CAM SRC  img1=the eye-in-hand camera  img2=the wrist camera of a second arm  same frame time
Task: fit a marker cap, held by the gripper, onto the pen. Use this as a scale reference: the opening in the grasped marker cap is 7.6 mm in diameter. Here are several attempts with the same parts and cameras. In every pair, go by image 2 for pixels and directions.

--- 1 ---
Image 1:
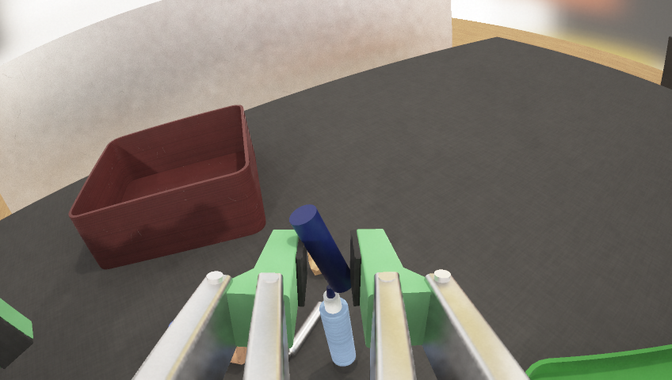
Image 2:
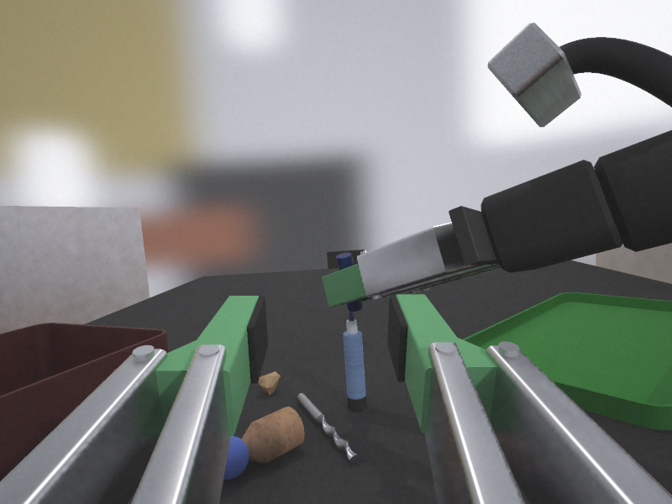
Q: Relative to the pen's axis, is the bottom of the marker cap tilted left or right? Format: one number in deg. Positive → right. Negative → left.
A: 8
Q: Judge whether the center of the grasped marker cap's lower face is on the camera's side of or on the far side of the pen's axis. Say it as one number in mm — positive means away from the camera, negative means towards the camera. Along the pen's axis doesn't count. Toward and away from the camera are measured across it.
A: 4
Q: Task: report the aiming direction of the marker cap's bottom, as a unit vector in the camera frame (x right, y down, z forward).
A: [0.21, 0.93, 0.30]

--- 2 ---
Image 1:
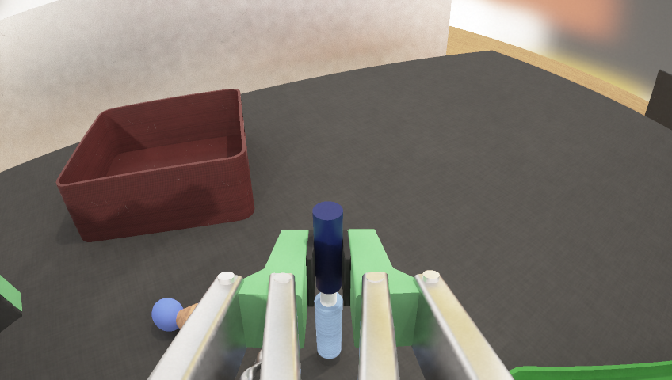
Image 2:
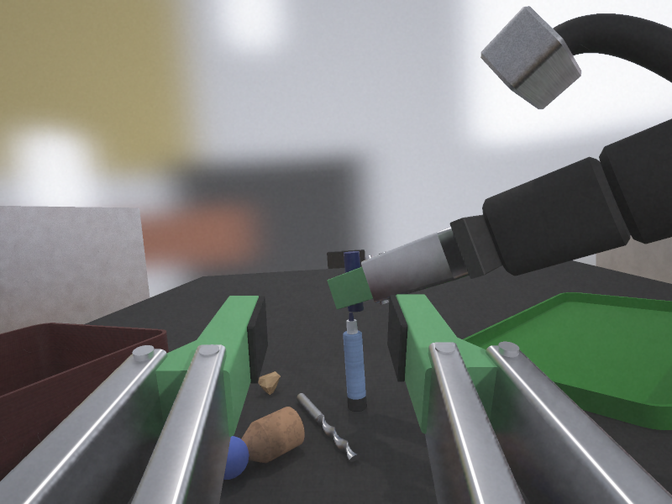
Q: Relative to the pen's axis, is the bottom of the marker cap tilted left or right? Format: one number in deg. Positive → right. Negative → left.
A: 1
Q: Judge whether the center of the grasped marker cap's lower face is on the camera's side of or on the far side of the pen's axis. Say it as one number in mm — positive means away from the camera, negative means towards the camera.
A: -2
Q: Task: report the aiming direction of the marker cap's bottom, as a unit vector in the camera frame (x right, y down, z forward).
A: [0.08, 0.99, 0.09]
